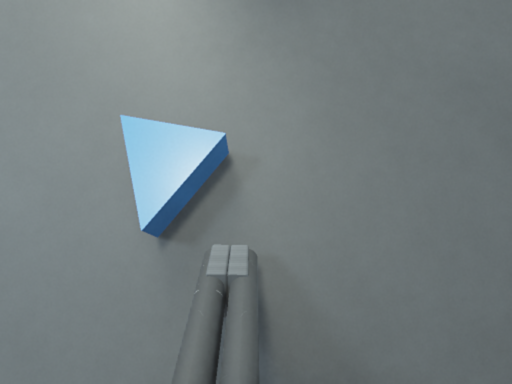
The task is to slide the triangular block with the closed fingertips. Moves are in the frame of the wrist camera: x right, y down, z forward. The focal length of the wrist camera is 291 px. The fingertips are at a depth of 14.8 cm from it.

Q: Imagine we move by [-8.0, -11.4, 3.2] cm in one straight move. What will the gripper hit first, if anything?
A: The triangular block
